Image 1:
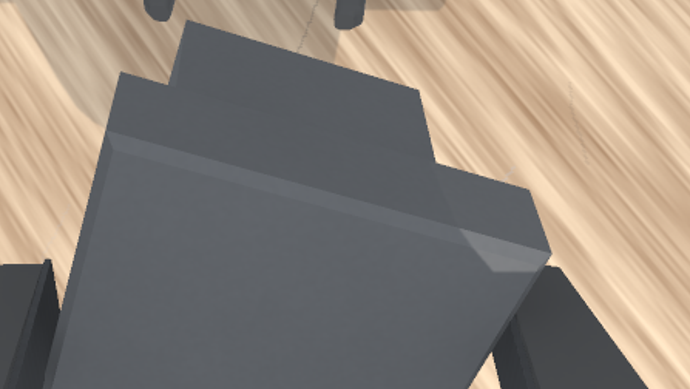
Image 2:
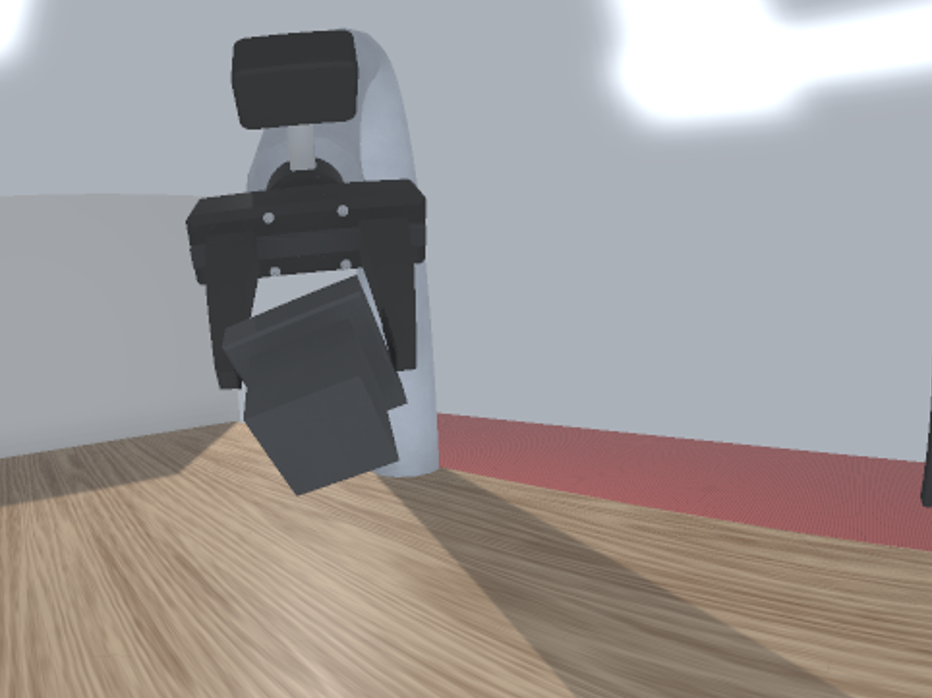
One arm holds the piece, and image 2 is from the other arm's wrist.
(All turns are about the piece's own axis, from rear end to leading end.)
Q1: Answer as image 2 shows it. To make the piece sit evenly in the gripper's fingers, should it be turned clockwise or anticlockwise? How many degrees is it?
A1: clockwise, 18.0 degrees
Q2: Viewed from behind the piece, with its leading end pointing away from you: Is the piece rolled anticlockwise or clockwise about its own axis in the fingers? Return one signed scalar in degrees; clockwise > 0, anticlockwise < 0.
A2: +18.0
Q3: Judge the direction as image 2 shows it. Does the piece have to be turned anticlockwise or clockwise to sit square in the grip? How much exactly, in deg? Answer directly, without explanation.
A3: clockwise, 18.0 degrees
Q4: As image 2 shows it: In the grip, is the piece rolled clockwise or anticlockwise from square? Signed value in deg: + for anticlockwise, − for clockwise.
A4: +18.0
